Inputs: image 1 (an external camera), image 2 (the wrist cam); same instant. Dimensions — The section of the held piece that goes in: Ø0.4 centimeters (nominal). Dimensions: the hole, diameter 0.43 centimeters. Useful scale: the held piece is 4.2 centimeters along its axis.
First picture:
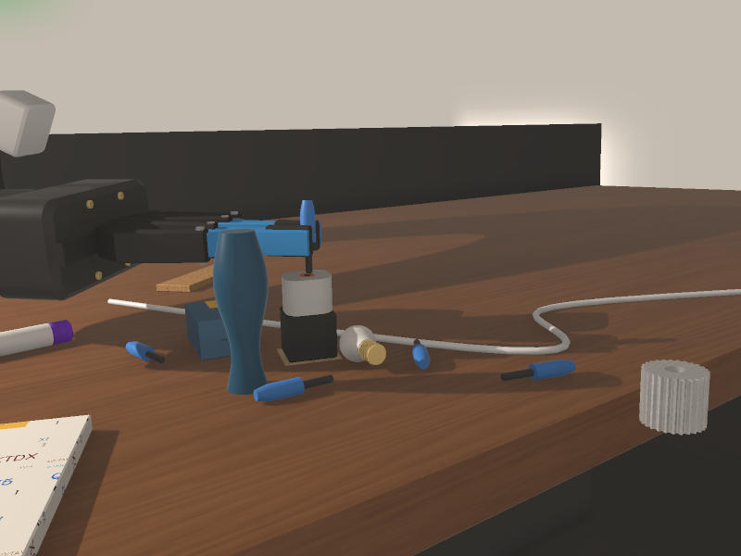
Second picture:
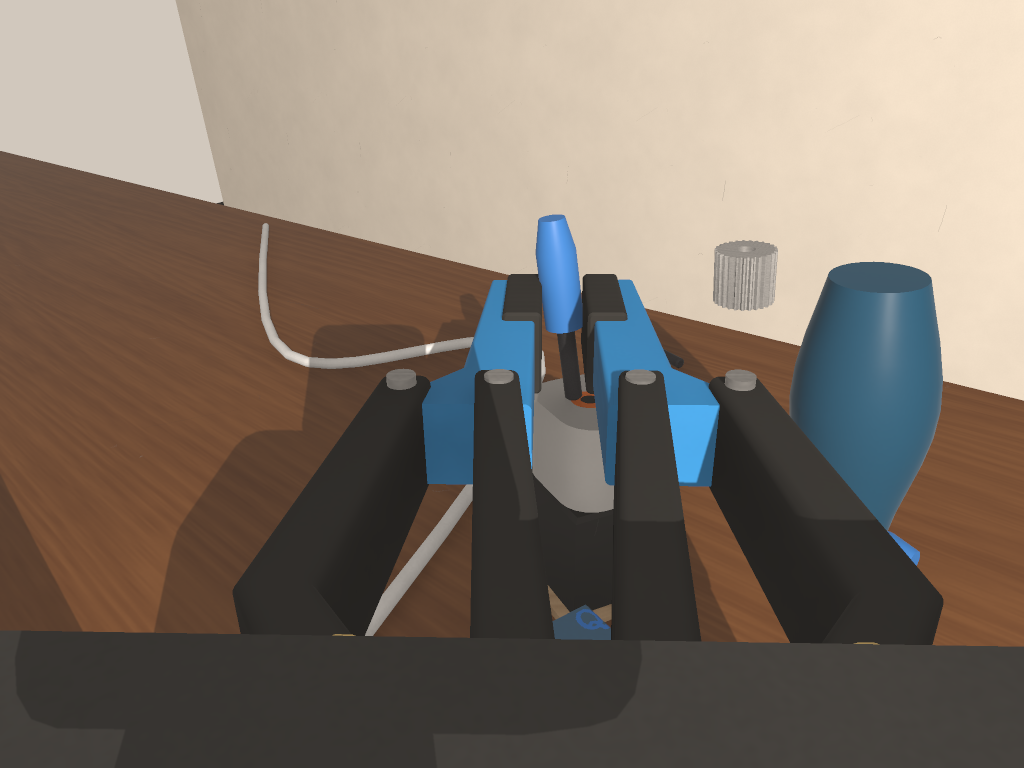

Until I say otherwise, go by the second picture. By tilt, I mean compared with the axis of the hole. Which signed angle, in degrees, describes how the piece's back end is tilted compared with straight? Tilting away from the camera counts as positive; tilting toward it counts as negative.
-2°

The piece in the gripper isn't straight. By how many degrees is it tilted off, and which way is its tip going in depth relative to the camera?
2°, tip away from the camera
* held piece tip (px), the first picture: (309, 273)
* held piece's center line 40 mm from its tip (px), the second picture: (552, 227)
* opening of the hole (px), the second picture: (589, 399)
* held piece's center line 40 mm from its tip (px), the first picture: (307, 203)
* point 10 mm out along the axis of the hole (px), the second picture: (590, 359)
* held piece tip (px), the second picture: (573, 397)
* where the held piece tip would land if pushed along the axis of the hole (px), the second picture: (573, 399)

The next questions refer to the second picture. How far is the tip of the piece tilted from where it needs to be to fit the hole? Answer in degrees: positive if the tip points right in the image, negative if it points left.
+7°
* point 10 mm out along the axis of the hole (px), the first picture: (306, 258)
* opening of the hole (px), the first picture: (307, 275)
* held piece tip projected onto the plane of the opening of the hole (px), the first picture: (309, 273)

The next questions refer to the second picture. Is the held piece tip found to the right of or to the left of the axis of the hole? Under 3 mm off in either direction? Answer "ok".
left

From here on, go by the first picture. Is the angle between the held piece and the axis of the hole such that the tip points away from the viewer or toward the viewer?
toward

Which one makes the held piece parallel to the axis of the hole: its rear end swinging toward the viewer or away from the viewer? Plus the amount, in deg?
toward, 7°
